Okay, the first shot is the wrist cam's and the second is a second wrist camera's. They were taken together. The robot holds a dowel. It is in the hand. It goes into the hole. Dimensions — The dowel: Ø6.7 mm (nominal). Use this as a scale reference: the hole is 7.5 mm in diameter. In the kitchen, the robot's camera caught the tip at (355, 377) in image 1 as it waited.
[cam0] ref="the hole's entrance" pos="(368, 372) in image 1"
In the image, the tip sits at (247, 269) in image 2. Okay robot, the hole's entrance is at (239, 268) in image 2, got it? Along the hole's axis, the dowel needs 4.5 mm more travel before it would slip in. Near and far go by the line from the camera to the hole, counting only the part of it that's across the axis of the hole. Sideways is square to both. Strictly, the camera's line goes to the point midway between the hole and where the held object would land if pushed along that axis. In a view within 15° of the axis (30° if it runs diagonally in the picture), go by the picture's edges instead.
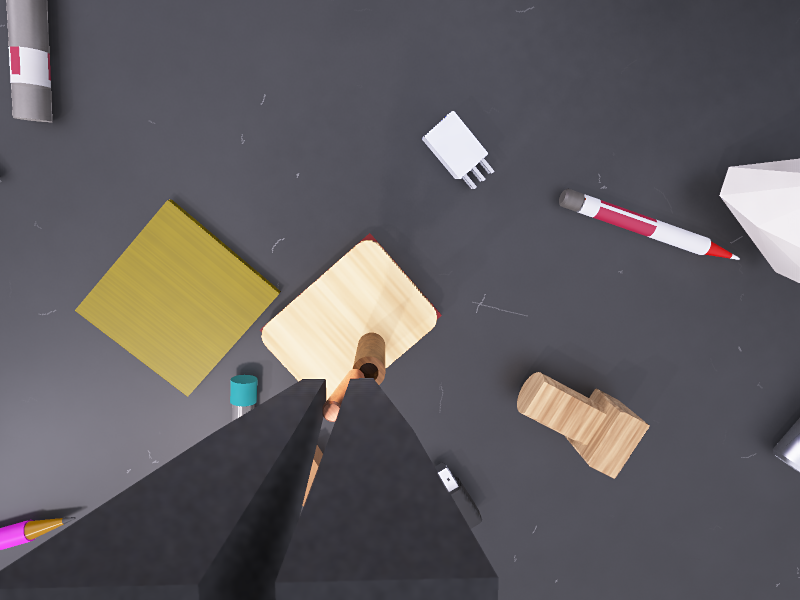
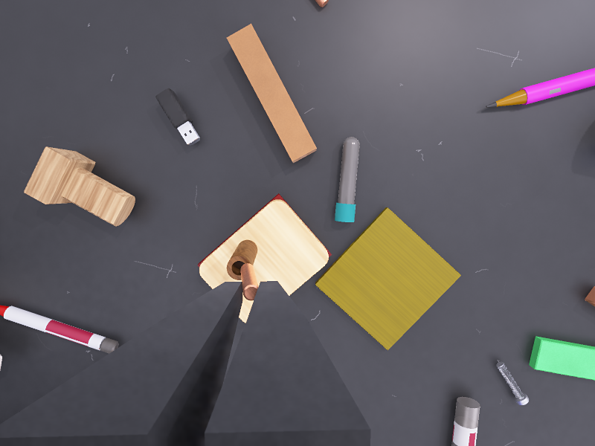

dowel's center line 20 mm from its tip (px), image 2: (249, 281)
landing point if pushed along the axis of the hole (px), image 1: (356, 373)
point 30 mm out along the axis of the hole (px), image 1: (365, 398)
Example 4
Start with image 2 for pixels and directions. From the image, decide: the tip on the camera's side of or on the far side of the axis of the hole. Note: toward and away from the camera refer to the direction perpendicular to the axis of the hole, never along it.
camera's side
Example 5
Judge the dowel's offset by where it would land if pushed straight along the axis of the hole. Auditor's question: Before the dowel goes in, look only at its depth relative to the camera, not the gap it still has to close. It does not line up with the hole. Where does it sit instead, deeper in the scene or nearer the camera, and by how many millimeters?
Nearer the camera, 2.2 mm
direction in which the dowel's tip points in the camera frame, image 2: [-0.16, -0.14, 0.98]
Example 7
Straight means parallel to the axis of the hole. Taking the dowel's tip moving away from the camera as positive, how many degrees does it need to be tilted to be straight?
-3.1°
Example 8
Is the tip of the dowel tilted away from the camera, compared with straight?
Yes
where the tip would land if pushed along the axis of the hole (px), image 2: (248, 267)
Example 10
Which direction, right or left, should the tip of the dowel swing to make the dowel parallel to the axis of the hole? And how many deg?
7.5 degrees right
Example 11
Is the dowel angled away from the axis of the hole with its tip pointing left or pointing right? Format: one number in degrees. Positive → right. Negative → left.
-7.5
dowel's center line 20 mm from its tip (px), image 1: (344, 394)
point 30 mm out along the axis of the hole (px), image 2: (230, 286)
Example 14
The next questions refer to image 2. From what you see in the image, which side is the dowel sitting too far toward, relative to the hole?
The right
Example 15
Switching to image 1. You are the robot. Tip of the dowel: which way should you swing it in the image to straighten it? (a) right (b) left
b
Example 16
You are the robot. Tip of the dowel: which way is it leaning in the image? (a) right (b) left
a
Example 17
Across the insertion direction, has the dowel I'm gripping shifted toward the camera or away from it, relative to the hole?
It has shifted away from the camera.
